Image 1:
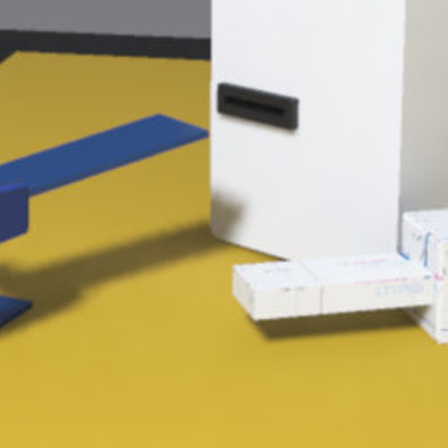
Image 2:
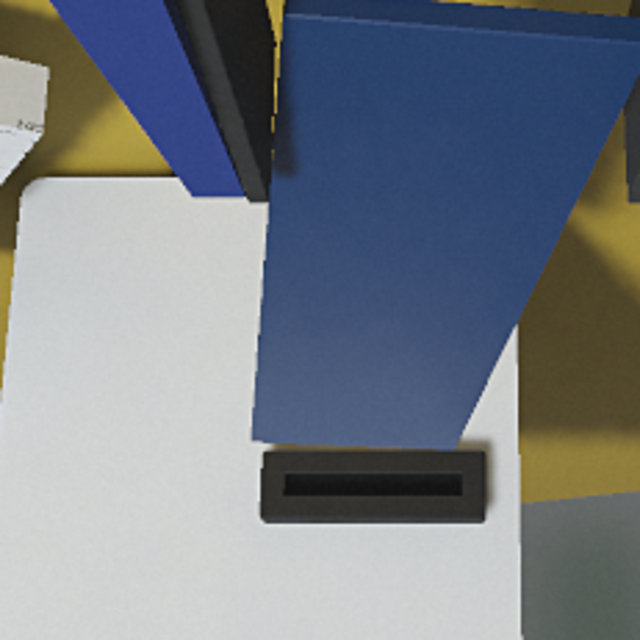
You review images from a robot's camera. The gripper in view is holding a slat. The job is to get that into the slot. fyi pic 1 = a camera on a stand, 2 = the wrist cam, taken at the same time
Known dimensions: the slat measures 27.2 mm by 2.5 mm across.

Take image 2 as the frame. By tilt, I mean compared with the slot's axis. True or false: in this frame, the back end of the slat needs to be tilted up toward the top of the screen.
False
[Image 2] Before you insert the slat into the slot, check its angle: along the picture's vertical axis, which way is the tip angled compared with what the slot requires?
Down
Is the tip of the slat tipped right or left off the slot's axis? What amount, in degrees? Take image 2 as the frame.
Left, 9°
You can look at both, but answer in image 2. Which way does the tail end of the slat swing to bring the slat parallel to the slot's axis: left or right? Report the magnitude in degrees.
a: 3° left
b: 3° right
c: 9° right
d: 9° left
d
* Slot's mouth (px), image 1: (253, 106)
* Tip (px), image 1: (184, 124)
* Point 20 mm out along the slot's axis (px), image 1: (214, 117)
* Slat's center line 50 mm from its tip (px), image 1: (61, 165)
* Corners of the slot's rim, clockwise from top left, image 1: (223, 95), (284, 109), (283, 118), (223, 104)
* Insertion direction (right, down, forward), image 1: [0.71, -0.18, 0.68]
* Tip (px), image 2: (353, 437)
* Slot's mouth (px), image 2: (373, 484)
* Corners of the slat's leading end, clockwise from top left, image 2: (251, 424), (454, 432), (454, 450), (250, 442)
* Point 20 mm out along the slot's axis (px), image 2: (366, 458)
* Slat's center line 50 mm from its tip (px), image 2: (397, 280)
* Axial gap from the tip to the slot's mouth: 0.036 m
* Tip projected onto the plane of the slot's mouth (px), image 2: (368, 487)
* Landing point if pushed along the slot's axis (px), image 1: (255, 105)
